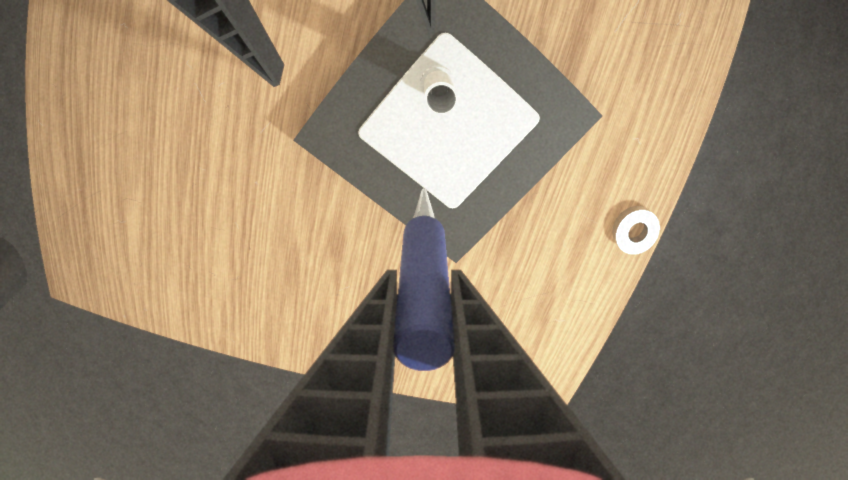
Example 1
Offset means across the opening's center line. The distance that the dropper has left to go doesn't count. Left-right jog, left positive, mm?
-10.9 mm
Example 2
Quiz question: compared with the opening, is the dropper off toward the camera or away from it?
Away from it
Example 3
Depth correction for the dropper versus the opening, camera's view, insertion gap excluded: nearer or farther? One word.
nearer
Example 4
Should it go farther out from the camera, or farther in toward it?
Farther in toward the camera, 43.0 mm.
